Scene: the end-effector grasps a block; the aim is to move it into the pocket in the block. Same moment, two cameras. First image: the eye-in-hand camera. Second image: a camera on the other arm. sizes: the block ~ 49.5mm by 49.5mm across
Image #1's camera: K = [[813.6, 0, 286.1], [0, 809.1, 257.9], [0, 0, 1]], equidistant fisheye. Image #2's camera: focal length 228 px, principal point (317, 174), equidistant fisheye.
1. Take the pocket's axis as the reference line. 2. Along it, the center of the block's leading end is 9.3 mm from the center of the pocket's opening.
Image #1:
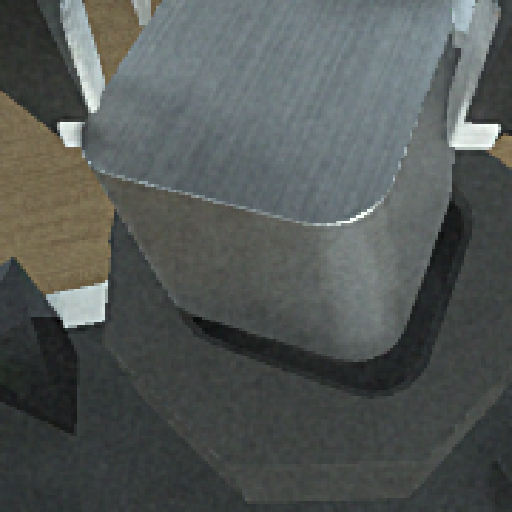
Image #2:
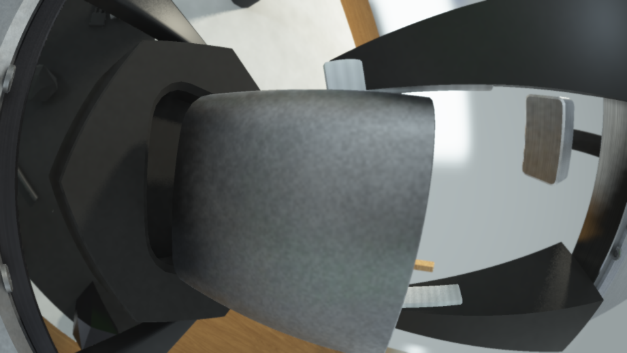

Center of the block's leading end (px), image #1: (310, 229)
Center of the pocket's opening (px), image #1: (328, 254)
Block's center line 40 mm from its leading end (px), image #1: (276, 100)
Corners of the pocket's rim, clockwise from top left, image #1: (264, 130), (475, 195), (403, 402), (170, 318)
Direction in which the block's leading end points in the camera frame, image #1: [0.16, 0.49, 0.86]
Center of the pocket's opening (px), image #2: (217, 179)
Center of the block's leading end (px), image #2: (239, 192)
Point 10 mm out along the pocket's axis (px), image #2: (241, 180)
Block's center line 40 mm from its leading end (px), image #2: (375, 219)
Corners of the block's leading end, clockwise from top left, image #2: (190, 84), (287, 128), (271, 248), (174, 293)
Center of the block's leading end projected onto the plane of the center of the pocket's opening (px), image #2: (217, 190)
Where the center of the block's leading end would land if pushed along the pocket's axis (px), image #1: (311, 250)
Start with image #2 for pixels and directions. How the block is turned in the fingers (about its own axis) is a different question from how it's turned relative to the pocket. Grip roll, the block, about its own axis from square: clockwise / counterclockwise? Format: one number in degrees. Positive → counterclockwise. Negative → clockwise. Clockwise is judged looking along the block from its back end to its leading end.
-21.9
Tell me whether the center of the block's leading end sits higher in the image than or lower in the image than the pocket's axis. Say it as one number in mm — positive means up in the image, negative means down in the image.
-4
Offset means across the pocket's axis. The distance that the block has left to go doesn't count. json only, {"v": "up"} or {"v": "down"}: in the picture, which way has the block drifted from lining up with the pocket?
{"v": "down"}
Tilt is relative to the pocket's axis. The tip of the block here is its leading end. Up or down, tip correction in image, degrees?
Down 6.6°
